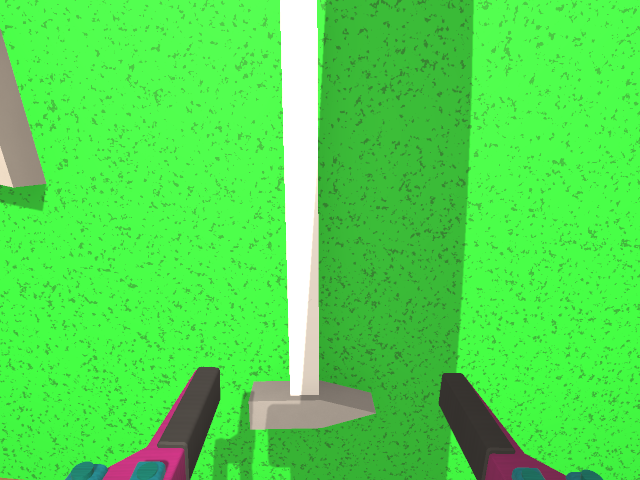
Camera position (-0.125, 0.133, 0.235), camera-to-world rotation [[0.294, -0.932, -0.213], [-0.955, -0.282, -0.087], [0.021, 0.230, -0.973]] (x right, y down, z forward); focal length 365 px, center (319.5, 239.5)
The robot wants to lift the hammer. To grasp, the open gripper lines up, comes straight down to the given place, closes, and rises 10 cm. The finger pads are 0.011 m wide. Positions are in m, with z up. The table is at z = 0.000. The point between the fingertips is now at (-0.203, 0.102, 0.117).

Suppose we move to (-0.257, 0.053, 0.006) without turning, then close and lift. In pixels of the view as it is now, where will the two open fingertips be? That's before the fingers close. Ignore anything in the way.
(308, 369) and (422, 371)

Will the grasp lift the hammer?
No

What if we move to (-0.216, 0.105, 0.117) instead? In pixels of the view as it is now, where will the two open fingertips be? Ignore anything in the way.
(203, 410) and (419, 415)

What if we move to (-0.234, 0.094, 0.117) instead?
(219, 457) and (427, 461)

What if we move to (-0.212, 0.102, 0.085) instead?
(232, 358) and (408, 363)
